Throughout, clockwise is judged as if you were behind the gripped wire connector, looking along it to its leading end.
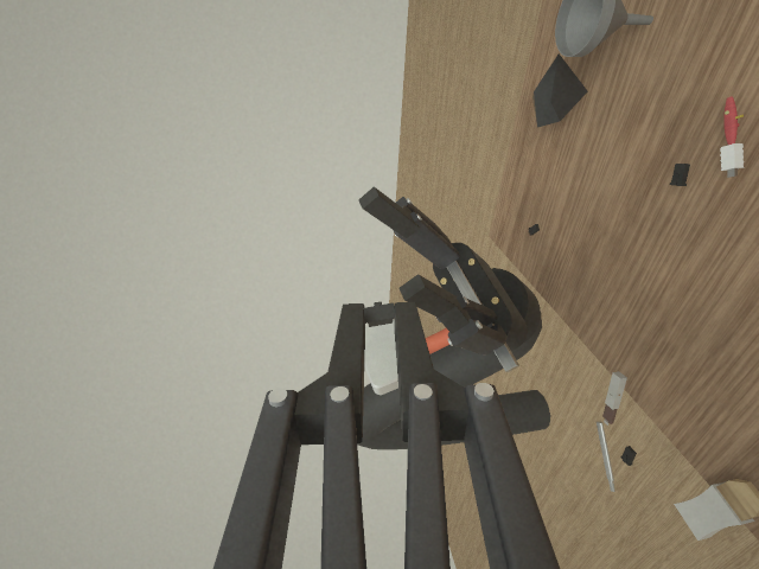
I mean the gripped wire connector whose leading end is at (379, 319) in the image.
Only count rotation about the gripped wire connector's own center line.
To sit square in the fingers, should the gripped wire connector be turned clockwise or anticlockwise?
clockwise
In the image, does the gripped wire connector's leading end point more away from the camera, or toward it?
away
